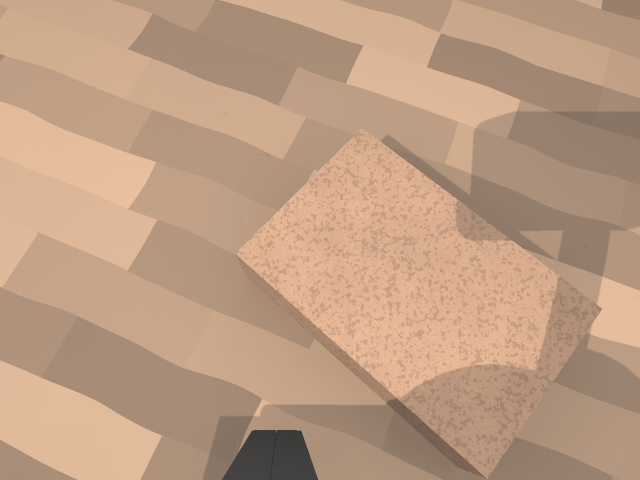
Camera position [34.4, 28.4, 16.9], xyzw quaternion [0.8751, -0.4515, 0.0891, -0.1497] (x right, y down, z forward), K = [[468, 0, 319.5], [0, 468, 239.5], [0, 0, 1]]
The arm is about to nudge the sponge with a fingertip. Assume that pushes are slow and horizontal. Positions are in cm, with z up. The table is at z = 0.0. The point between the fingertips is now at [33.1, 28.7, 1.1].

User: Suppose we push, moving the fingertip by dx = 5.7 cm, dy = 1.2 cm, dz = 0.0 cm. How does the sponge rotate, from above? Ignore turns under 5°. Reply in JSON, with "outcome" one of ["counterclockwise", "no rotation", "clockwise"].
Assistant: {"outcome": "clockwise"}

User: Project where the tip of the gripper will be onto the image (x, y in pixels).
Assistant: [347, 271]

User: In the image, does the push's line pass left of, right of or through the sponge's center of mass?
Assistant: Left of it
